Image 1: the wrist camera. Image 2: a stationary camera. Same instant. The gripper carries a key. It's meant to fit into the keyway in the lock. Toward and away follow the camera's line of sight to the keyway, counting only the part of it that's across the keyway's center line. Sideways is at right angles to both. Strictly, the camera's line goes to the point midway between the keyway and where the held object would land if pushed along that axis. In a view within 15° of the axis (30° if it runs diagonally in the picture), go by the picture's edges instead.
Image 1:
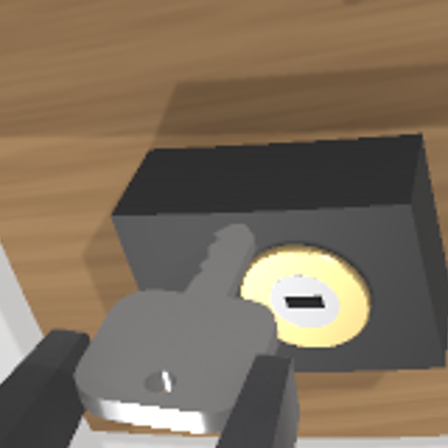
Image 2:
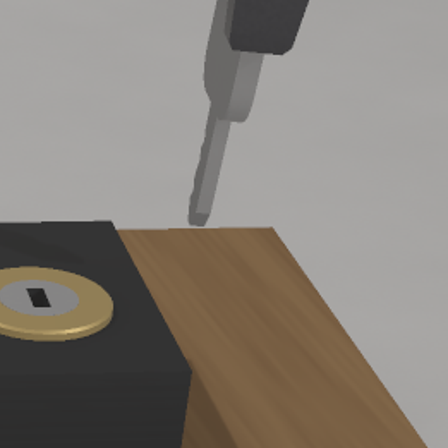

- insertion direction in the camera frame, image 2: [-0.01, 0.85, 0.52]
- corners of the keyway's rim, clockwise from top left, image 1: (283, 296), (321, 295), (325, 307), (287, 308)
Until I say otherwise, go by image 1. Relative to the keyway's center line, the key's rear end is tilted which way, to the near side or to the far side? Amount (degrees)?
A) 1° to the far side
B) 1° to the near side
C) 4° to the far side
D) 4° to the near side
D
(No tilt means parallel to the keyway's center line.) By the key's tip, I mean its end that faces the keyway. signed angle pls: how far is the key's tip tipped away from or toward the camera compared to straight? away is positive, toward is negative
+4°
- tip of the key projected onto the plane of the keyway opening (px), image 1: (256, 190)
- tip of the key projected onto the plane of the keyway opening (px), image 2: (187, 287)
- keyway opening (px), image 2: (38, 297)
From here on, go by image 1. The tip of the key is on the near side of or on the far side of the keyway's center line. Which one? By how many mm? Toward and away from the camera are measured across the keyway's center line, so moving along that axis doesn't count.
near side, 20 mm
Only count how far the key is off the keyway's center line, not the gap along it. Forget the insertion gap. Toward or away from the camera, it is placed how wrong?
Too much toward the camera
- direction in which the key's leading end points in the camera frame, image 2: [-0.09, 0.86, 0.50]
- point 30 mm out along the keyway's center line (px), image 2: (56, 110)
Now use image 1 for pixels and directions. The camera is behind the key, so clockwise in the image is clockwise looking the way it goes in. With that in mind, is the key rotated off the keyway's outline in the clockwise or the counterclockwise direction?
It's rotated off in the clockwise direction.
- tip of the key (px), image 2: (195, 223)
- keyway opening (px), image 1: (304, 302)
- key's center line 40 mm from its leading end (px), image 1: (154, 408)
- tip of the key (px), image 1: (240, 230)
